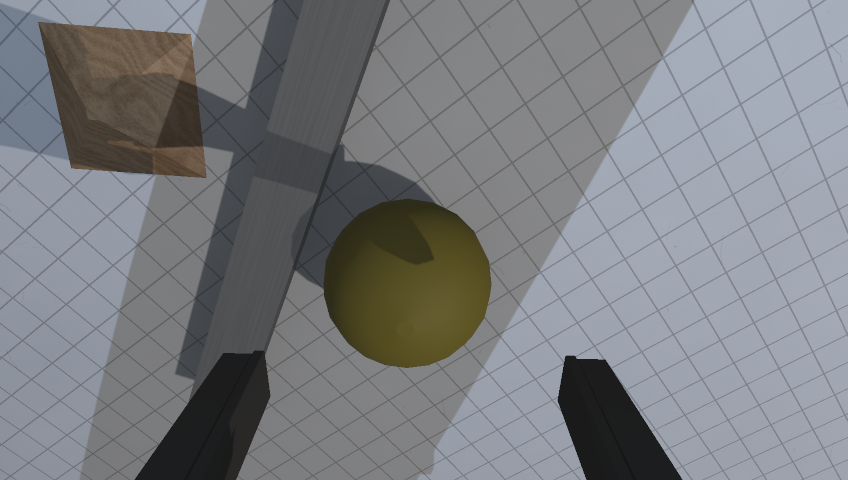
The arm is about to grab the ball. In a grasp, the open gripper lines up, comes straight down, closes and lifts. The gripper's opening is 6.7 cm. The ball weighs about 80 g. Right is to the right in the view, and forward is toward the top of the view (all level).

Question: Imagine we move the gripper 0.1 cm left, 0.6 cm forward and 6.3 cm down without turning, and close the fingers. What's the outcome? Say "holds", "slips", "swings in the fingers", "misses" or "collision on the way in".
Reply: slips

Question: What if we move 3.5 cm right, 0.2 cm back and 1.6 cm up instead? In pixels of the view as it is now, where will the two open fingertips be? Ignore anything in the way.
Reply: [421, 434] and [753, 439]

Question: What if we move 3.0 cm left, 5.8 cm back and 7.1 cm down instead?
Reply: [264, 373] and [427, 376]

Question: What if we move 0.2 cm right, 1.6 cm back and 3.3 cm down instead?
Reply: [312, 343] and [532, 346]

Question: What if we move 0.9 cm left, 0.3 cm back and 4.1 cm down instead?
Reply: [278, 292] and [494, 296]
